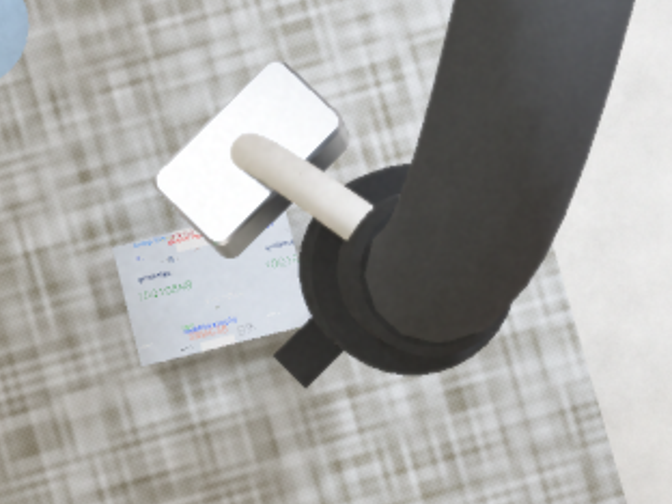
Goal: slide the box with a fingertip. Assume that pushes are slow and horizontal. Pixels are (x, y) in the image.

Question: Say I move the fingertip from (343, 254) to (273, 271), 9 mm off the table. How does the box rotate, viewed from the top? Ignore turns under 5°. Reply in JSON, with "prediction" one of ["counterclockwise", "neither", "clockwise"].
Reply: {"prediction": "neither"}
